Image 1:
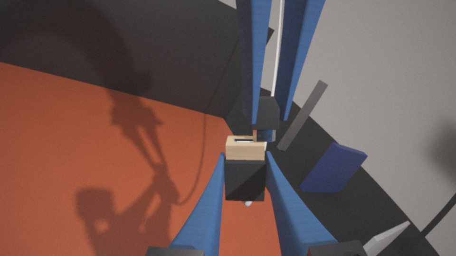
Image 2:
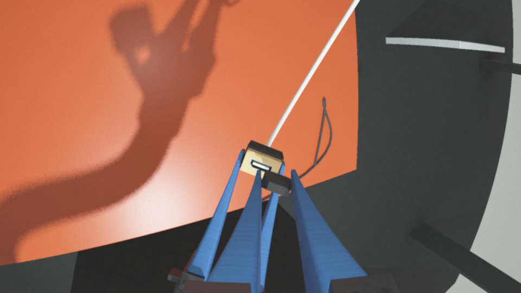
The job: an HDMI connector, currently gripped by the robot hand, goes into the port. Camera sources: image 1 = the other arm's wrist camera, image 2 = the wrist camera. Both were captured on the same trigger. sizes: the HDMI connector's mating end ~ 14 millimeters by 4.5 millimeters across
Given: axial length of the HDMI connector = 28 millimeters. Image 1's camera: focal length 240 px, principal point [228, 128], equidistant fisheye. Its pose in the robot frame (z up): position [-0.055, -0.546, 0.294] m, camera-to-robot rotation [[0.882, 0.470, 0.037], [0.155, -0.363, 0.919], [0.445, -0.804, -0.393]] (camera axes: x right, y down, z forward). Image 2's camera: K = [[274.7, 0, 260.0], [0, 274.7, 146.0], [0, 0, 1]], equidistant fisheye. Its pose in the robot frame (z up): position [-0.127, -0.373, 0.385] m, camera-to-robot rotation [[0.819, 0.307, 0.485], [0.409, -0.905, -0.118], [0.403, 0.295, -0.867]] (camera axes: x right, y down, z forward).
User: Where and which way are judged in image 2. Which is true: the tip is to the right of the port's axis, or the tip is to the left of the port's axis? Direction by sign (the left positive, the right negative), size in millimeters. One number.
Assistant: -10.2
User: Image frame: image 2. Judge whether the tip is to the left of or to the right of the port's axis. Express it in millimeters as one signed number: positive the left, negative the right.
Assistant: -10.2
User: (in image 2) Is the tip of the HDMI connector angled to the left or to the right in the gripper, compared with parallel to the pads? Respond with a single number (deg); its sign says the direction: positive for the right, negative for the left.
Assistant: 2
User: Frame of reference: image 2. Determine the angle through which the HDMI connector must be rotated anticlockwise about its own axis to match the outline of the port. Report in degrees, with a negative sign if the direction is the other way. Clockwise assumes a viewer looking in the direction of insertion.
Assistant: -1
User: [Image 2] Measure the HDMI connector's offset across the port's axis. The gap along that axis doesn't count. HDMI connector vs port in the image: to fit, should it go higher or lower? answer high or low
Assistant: high
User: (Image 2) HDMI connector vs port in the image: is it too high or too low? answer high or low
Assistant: low
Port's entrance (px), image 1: [245, 140]
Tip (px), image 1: [264, 140]
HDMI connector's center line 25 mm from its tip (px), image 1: [265, 102]
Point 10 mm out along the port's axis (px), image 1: [245, 126]
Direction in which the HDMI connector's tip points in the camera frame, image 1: [0.03, 0.92, 0.40]
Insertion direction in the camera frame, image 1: [0.03, 0.92, 0.38]
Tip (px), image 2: [276, 176]
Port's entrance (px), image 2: [260, 166]
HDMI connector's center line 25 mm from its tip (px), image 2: [276, 187]
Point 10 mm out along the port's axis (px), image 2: [260, 169]
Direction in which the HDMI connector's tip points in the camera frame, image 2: [0.05, -0.15, 0.99]
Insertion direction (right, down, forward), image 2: [0.04, -0.13, 0.99]
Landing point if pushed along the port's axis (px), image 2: [276, 175]
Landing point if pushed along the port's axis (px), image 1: [264, 142]
